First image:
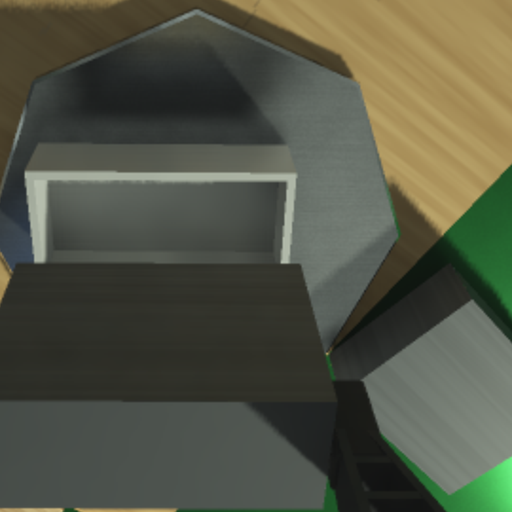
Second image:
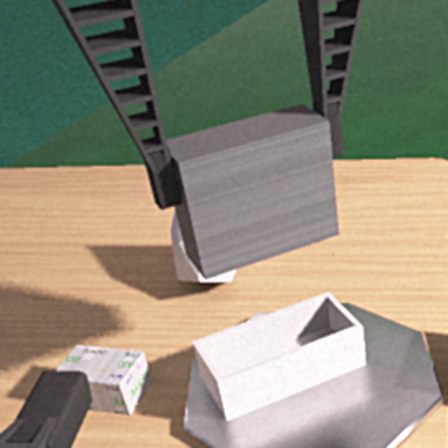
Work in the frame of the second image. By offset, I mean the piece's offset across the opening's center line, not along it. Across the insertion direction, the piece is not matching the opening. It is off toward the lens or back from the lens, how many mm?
Back from the lens, 2 mm.
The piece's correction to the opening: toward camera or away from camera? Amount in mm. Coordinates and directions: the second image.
Toward camera, 2 mm.
